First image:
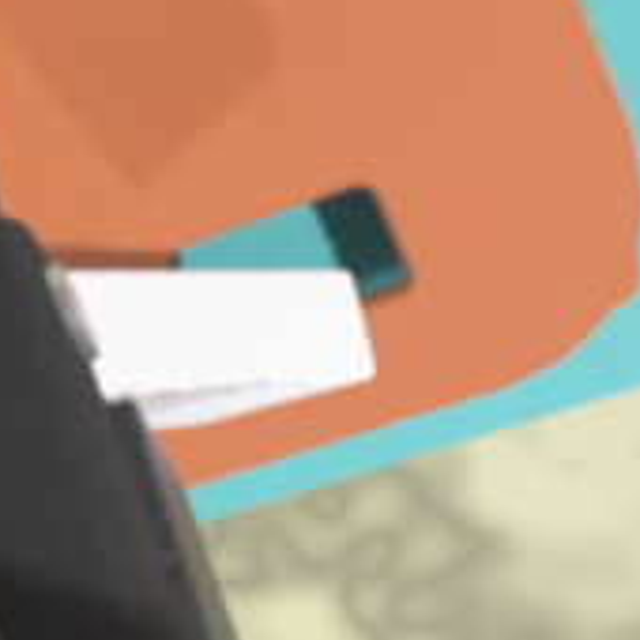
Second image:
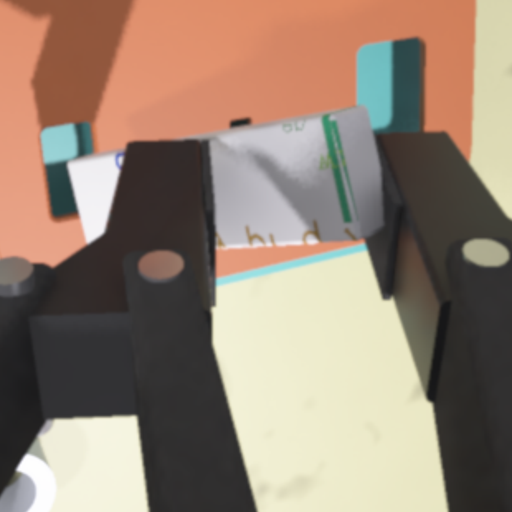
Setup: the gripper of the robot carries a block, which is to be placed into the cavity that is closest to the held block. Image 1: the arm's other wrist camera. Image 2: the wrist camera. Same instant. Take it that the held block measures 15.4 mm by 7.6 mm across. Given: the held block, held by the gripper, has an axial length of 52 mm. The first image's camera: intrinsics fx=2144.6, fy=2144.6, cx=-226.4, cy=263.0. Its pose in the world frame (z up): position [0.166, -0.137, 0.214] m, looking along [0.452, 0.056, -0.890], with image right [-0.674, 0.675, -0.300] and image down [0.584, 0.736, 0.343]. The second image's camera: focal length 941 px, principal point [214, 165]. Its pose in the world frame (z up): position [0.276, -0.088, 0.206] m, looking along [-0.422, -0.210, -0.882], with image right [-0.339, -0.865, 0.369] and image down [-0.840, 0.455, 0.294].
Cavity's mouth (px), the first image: [286, 272]
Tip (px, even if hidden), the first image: [270, 349]
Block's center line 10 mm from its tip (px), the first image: [192, 353]
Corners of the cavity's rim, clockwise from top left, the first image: [163, 257], [367, 183], [413, 287], [209, 357]
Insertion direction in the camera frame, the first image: [0.30, -0.34, 0.89]
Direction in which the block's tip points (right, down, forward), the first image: [0.70, 0.00, 0.72]
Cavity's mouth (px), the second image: [72, 171]
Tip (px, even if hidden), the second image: [95, 203]
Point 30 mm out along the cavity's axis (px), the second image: [120, 233]
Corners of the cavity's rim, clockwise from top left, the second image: [40, 130], [92, 121], [102, 211], [52, 221]
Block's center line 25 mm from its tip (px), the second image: [205, 190]
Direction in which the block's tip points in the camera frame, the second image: [-0.71, 0.10, 0.70]
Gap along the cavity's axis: 15.8 mm
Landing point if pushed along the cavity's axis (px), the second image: [72, 173]
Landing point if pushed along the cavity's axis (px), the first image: [290, 272]
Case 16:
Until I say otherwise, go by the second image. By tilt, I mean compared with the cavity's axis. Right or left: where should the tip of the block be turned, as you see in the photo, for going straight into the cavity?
right
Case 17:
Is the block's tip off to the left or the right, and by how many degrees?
The left, 25°
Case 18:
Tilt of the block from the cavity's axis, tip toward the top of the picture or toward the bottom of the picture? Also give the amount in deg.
19 degrees down
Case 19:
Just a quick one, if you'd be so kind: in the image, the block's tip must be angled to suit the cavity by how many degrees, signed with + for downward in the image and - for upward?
-19°
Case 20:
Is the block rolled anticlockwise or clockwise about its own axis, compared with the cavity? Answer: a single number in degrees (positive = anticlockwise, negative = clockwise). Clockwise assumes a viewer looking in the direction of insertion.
0
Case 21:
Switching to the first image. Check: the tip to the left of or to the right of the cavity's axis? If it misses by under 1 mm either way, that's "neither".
neither
